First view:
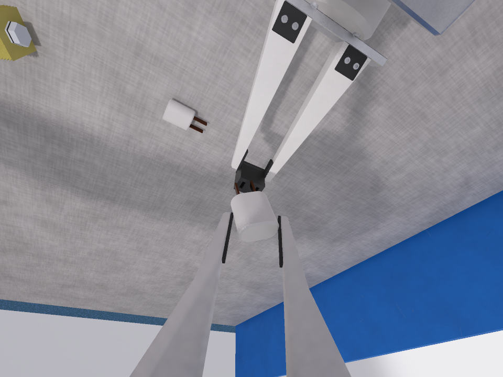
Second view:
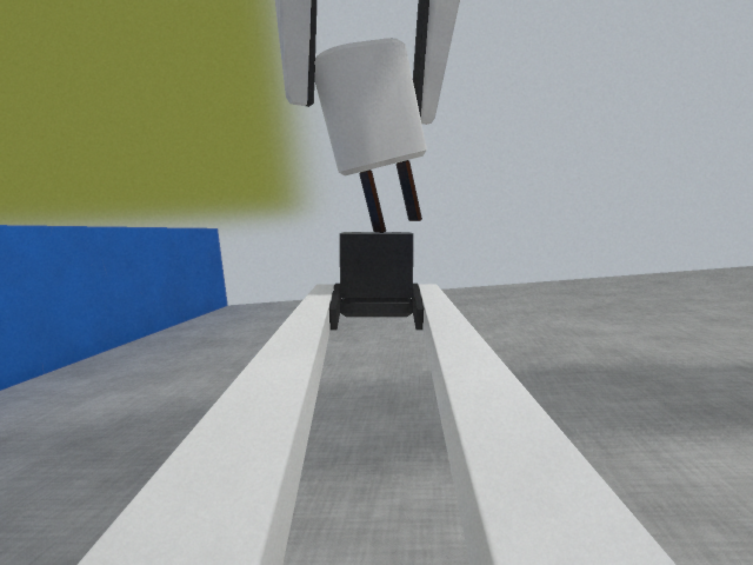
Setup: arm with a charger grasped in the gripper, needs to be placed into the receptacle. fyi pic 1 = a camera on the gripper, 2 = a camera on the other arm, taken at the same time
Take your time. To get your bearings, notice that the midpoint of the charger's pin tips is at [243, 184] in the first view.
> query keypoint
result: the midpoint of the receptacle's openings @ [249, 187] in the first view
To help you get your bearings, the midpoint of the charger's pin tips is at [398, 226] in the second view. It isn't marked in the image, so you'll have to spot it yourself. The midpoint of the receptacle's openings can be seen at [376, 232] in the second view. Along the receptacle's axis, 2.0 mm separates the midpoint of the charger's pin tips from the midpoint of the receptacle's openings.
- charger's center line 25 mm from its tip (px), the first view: [250, 205]
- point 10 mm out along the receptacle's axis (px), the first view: [248, 196]
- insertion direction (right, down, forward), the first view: [0.01, -0.65, 0.76]
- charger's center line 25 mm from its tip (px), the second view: [378, 143]
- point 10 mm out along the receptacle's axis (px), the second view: [376, 200]
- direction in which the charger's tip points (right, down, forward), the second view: [0.24, 0.94, 0.26]
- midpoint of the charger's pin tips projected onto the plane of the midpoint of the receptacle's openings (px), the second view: [398, 233]
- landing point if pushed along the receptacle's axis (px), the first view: [243, 182]
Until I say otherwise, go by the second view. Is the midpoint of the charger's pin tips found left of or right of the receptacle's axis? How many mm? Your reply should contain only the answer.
6.7 mm right
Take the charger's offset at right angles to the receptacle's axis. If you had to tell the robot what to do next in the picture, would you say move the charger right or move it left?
I'd say move it left.
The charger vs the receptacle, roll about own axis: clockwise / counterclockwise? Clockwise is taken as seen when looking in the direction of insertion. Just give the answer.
counterclockwise
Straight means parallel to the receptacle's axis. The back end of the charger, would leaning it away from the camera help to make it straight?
Yes
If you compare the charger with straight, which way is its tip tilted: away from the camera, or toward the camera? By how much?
Away from the camera, 7 degrees
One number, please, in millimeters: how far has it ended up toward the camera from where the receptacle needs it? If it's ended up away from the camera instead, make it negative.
+2.6 mm
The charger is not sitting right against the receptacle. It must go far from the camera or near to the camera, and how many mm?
Far from the camera, by 2.6 mm.
